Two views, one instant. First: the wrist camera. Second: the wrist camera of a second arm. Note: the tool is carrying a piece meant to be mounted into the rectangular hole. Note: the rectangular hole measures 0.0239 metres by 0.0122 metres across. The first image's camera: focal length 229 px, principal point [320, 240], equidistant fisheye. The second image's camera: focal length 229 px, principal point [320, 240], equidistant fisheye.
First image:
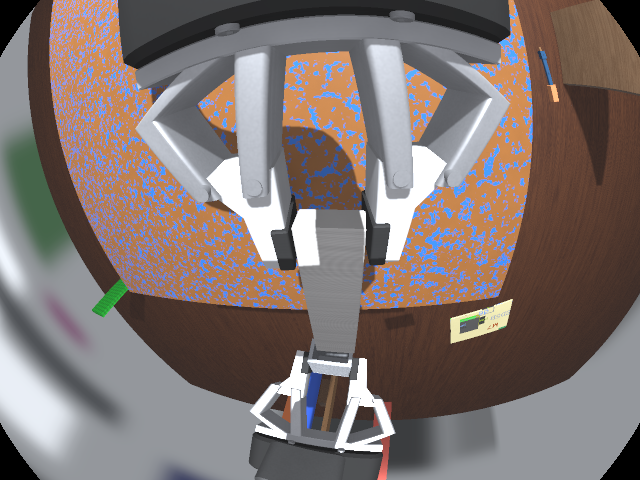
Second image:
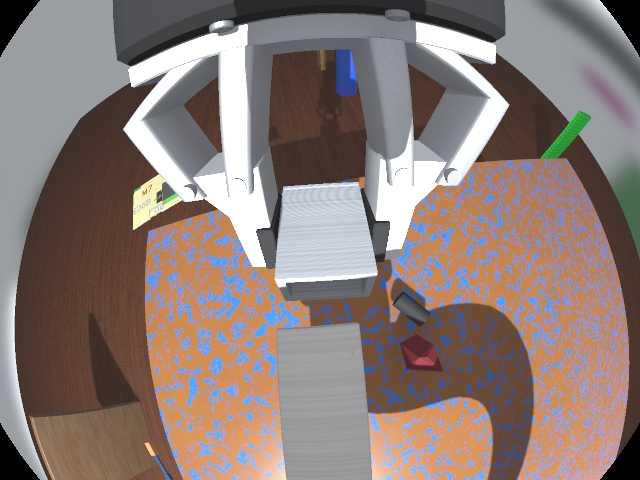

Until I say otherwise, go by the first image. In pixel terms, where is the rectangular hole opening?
[331, 352]
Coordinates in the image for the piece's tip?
[336, 344]
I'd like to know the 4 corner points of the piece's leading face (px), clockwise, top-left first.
[320, 335], [354, 337], [353, 352], [317, 349]
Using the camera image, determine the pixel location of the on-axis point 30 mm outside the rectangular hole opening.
[329, 338]
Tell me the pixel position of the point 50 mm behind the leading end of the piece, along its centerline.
[334, 298]
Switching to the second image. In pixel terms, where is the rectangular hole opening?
[326, 289]
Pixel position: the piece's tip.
[318, 328]
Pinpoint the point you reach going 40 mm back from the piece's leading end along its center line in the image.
[328, 453]
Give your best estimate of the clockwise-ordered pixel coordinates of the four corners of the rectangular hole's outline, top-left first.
[284, 282], [368, 277], [363, 294], [291, 298]
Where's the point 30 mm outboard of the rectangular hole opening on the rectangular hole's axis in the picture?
[332, 389]
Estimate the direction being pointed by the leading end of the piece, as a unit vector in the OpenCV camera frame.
[-0.07, -0.87, 0.50]
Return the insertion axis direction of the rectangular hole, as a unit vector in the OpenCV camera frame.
[-0.04, -0.81, 0.59]
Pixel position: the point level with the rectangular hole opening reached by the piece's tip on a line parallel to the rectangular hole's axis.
[317, 293]
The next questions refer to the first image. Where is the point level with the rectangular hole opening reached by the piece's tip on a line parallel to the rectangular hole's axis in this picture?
[336, 349]
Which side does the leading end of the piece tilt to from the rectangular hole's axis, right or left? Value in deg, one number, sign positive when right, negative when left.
0
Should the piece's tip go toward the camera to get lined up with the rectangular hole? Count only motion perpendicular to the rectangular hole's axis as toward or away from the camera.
Yes
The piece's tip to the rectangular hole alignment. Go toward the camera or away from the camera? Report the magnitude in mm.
Toward, 2.5 mm
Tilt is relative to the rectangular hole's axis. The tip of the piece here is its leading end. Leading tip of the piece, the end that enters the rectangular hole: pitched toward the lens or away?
Toward the lens
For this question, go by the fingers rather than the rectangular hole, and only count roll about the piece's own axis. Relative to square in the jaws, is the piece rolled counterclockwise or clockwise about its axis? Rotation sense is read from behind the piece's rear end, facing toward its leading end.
Clockwise
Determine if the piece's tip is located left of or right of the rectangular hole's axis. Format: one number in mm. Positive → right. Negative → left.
3.7
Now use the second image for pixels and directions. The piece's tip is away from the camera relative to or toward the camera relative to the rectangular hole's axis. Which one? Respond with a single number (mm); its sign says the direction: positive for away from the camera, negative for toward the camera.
3.3
